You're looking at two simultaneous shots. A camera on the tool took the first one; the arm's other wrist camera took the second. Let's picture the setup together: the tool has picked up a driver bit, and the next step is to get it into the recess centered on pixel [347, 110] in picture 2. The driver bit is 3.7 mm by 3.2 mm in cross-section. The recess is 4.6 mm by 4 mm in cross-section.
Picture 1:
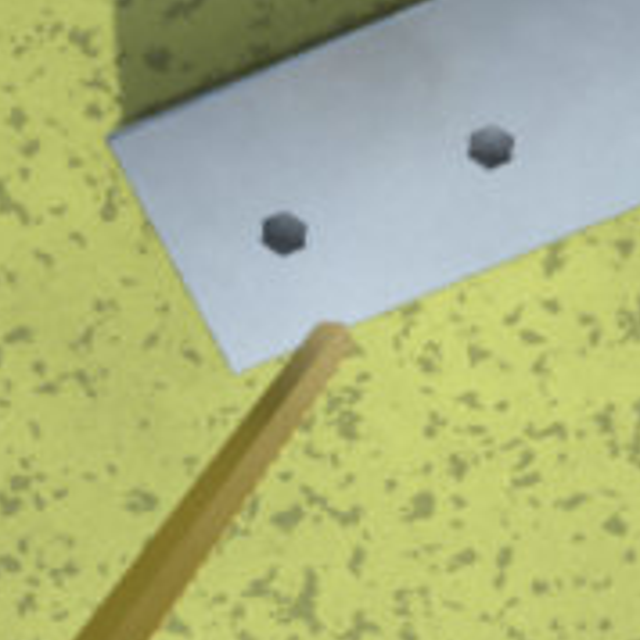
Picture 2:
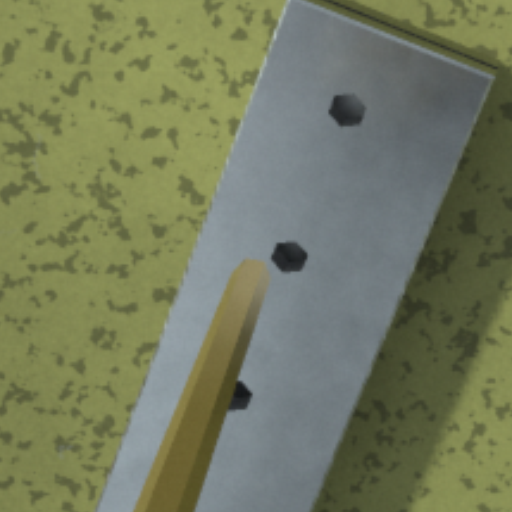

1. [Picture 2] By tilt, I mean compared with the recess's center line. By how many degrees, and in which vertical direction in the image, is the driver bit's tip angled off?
5° down
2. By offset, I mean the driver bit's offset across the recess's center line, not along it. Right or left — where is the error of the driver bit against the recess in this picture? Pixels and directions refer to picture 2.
Left
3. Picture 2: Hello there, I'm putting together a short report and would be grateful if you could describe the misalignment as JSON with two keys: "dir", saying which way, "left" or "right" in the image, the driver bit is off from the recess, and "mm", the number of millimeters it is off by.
{"dir": "left", "mm": 3.9}
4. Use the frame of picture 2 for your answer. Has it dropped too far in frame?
Yes
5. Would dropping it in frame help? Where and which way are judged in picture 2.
No
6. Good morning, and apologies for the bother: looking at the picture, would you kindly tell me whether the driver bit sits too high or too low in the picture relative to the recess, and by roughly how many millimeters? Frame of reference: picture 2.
Too low, by 6.9 mm
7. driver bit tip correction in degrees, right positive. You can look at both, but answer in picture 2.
8
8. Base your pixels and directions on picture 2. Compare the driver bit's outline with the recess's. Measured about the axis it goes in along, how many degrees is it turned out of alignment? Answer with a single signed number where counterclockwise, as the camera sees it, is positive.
-22 degrees
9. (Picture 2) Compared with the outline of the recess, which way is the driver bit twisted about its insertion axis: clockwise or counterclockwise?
It's twisted clockwise.
